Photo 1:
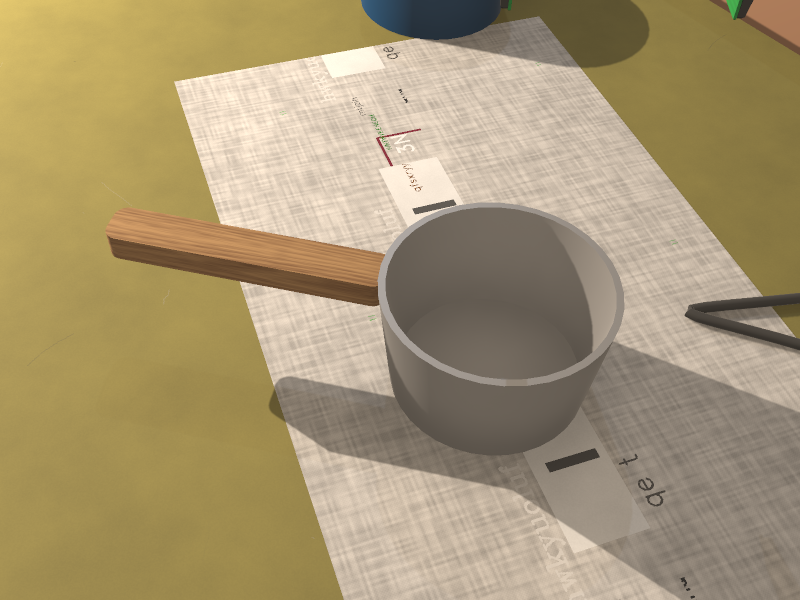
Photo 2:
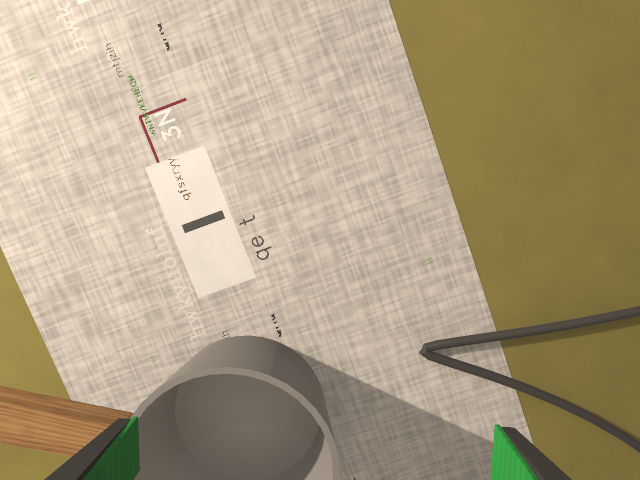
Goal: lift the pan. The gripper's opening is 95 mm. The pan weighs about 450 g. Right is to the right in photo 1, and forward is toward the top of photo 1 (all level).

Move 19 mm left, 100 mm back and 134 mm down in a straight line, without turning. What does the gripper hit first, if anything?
Nothing
